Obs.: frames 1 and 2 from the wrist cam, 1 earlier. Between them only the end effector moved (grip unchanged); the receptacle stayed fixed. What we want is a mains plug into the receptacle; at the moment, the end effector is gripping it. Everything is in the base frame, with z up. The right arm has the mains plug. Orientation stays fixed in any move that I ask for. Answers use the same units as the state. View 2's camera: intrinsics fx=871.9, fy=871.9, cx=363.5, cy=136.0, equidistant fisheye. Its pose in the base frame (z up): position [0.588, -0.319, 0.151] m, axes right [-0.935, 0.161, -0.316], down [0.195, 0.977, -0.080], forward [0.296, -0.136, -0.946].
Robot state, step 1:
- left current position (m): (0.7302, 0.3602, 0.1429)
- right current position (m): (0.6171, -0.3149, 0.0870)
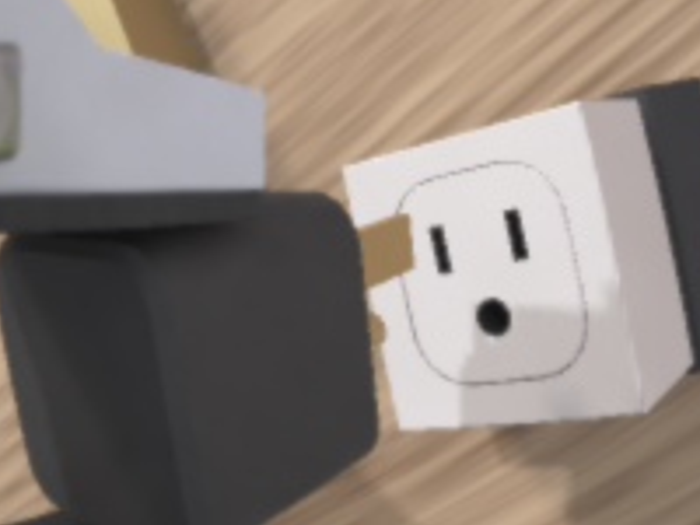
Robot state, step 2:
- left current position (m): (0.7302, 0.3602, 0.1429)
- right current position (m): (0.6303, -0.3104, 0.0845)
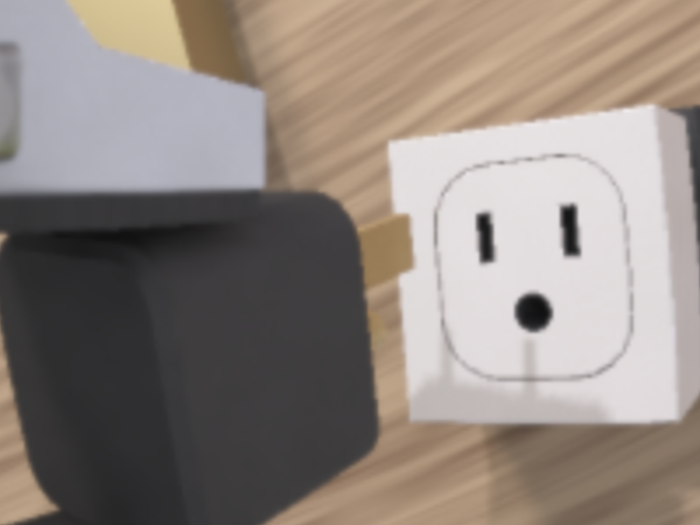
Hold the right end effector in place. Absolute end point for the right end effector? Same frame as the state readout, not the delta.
(0.6303, -0.3104, 0.0845)
